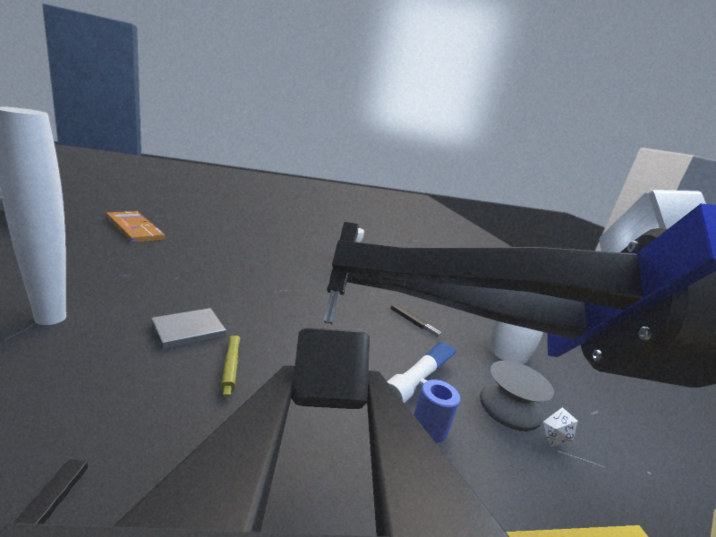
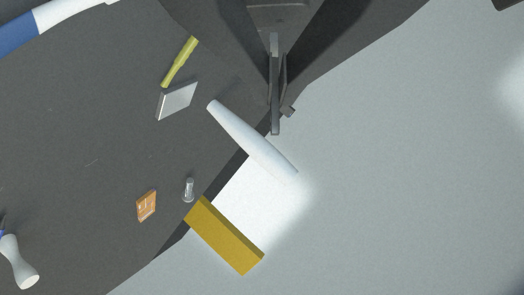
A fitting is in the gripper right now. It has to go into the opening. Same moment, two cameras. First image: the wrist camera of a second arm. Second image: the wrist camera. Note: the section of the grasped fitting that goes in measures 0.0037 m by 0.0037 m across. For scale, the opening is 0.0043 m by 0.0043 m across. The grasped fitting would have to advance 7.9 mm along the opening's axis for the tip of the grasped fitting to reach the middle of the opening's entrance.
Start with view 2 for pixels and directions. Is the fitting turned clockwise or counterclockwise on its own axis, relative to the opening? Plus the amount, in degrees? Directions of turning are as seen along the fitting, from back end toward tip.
Can't tell exactly from this view: somewhere between 27° clockwise and 5° counterclockwise. I'd look again from closer, or from another side.
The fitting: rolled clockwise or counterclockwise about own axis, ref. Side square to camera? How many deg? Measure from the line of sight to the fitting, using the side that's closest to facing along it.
Can't tell exactly from this view: probably between 10° clockwise and 52° counterclockwise. A closer look or another angle would help.
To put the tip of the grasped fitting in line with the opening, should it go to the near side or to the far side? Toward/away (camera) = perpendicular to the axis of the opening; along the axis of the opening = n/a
Far side
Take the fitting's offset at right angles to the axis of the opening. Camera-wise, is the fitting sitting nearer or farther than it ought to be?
nearer
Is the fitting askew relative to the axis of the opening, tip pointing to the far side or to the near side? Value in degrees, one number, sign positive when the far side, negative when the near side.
8
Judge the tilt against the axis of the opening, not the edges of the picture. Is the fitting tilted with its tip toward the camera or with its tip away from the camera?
It's tilted 8° with its tip away from the camera.
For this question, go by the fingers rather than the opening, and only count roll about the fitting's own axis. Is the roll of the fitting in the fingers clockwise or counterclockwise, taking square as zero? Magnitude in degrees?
Unclear from this view: probably between 17° clockwise and 15° counterclockwise. I'd look again from closer, or from another side.
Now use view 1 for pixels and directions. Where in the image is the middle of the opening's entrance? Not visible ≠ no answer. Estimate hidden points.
(322, 338)
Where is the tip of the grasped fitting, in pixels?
(328, 322)
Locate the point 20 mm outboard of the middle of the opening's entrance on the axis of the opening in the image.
(326, 293)
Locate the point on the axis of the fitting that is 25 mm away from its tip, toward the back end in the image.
(340, 270)
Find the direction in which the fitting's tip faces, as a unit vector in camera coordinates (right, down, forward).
[-0.19, 0.88, -0.43]
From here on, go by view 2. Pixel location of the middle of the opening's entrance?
(279, 20)
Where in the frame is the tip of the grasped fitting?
(273, 34)
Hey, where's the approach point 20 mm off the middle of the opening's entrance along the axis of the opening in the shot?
(280, 57)
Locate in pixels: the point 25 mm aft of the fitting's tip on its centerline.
(274, 80)
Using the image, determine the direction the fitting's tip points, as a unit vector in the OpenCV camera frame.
[0.00, -0.99, 0.12]
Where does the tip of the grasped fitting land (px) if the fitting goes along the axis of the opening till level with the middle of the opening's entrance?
(273, 19)
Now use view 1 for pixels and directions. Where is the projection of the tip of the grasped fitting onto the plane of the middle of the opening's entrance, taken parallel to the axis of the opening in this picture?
(326, 340)
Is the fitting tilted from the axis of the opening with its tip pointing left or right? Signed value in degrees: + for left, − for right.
8
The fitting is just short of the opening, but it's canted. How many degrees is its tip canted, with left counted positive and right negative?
+8°
